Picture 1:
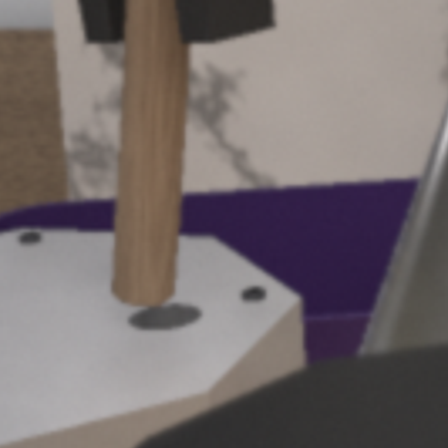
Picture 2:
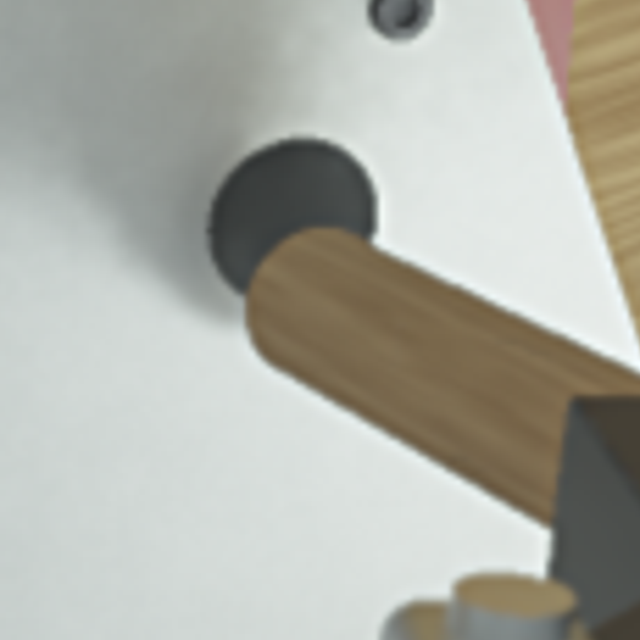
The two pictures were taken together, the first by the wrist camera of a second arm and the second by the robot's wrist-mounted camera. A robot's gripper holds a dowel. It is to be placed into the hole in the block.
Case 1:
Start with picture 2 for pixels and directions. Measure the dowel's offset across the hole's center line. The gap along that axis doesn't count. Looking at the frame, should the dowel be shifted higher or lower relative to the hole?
Higher

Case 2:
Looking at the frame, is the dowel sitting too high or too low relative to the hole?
Too low

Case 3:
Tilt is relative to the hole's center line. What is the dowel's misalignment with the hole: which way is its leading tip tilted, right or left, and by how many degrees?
Left, 11.1 degrees

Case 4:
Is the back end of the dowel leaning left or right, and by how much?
Right, 11.1°

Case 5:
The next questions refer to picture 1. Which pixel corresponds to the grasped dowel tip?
(143, 293)

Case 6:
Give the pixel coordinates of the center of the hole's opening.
(165, 316)

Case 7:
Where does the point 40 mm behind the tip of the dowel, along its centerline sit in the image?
(156, 65)

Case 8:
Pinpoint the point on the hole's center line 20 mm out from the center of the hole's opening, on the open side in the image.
(156, 201)

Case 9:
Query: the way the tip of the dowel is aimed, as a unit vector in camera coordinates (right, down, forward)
[-0.12, 0.94, 0.31]

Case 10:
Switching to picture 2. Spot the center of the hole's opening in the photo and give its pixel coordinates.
(293, 223)

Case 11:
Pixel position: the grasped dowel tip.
(308, 300)

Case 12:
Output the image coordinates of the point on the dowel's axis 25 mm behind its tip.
(530, 417)

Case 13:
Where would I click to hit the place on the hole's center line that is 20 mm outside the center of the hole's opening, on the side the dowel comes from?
(401, 308)

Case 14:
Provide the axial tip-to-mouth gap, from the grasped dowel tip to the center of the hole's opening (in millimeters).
5.2 mm

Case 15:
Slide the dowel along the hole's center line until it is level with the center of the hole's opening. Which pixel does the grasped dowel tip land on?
(283, 278)

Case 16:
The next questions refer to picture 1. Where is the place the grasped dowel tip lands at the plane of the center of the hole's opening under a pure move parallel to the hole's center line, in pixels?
(145, 323)
